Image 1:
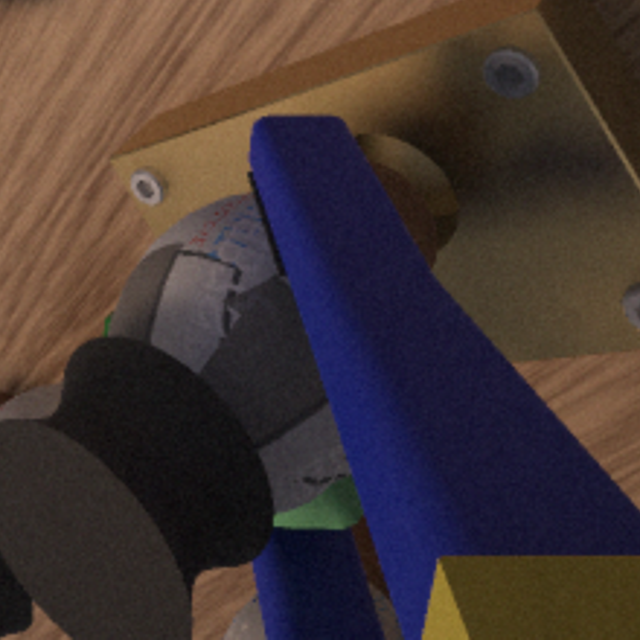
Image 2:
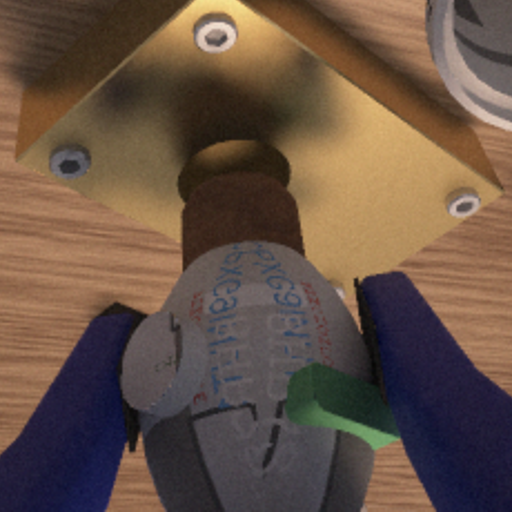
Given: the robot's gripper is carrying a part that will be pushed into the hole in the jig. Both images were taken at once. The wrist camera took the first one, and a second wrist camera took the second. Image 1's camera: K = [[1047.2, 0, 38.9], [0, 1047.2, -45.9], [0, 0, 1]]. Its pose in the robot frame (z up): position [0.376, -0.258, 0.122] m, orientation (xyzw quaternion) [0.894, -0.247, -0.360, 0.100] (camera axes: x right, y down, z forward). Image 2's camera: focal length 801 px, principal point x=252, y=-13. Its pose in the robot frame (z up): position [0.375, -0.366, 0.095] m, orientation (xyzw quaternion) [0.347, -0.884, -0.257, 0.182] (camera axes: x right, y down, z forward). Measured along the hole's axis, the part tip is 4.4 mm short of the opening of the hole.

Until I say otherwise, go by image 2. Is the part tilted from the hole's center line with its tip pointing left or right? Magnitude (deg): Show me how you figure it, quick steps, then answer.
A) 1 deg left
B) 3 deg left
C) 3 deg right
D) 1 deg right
Tip at x=238, y=202
30 mm back along its center line: x=259, y=417
If it were straight, that would be at x=271, y=407
The difference has a component of 13.2 px left
At about 8.54 px/mm, that's 13.2 / 8.54 = 1.5 mm
Its tail end leans asin(1.5 / 30) = 3° that way, so its tip points right
Answer: C
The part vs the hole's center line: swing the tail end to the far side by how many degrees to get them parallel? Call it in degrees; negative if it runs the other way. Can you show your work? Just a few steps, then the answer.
If it were straight, the part would be seen about 51° from end-on
It's seen about 55° from end-on
Its tail end leans 55 - 51 = 4° to the far side, so its tip points to the near side
Answer: -4
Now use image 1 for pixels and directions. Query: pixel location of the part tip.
x=374, y=216
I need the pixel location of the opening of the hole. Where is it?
x=386, y=196
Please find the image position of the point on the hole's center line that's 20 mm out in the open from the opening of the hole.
x=320, y=292
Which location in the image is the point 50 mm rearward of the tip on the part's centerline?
x=128, y=485
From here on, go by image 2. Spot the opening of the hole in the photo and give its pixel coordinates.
x=234, y=180
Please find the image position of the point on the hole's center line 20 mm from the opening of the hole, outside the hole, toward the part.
x=253, y=298
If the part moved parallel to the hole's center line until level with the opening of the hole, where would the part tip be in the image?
x=234, y=179
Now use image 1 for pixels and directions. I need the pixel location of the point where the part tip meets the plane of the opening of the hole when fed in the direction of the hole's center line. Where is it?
x=387, y=196
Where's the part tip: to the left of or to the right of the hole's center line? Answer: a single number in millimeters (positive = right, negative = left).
0.2
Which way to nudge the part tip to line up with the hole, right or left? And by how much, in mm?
left, 0.2 mm
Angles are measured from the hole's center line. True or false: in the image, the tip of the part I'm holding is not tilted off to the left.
True
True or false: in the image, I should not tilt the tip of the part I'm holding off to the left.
False
